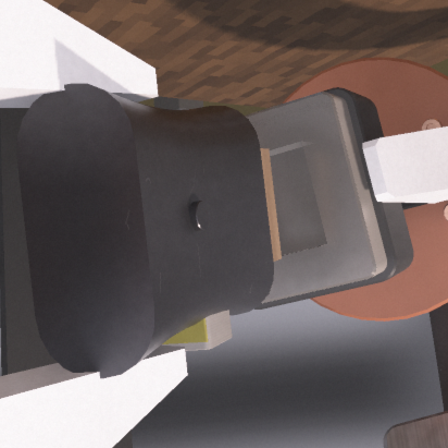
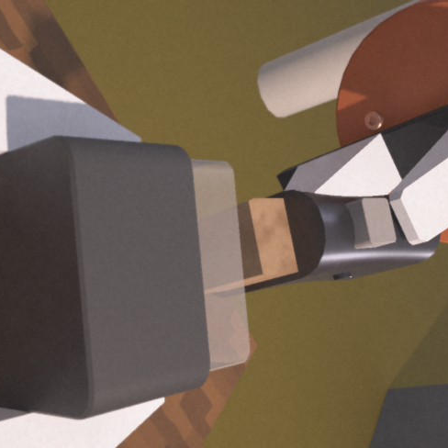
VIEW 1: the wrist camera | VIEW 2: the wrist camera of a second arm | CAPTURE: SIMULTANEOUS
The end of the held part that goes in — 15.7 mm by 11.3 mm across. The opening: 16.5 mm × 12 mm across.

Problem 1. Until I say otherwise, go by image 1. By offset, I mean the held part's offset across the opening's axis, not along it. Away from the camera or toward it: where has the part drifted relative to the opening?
Away from it

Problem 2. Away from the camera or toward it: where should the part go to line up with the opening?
Toward it

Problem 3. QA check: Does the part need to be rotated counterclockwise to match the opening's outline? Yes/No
Yes
